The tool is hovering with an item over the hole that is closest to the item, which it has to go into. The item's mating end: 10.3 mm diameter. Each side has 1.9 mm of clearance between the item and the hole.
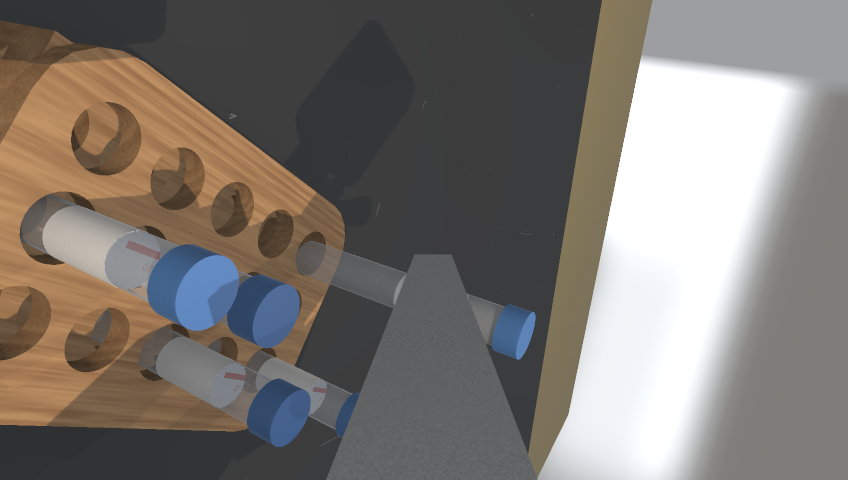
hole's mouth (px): [311, 253]
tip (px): [305, 256]
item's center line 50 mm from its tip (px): [452, 309]
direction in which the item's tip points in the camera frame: [-0.86, -0.27, 0.43]
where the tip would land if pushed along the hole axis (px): [302, 255]

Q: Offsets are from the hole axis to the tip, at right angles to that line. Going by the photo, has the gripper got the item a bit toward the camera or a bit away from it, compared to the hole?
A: A bit toward the camera, 3.7 mm.

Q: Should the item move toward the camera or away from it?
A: away

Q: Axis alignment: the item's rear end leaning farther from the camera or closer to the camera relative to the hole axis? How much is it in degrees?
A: 0°
